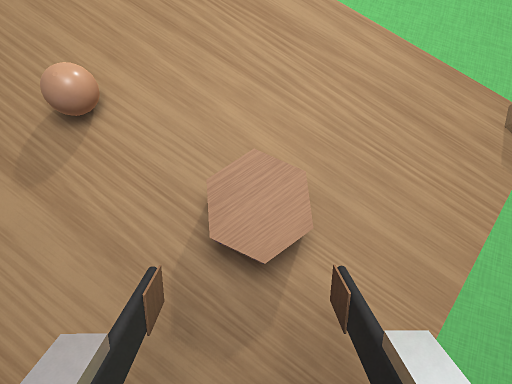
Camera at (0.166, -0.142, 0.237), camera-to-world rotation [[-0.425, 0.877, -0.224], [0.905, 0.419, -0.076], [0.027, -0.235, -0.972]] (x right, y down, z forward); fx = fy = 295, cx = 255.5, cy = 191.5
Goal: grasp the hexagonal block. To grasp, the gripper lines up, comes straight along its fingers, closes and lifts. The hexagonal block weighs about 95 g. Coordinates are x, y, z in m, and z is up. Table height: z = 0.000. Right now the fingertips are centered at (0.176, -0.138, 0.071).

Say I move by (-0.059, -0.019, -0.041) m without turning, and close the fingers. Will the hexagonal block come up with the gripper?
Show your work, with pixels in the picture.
Open fingertips: (196, 190) and (321, 190)
Their height above the table: 0.029 m
Way in: clear.
The fingers overlap it by 0.014 m from their tips.
Width at the pads: 0.072 m
Once gripped, the pads press on it head-on.
Weight: about 95 g
Center of mass: (258, 208)
The pads can hold that.
Answer: Yes

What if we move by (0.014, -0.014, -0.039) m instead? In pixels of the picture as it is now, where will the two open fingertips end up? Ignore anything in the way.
(149, 290) and (287, 289)

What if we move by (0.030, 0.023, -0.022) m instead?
(182, 346) and (338, 345)
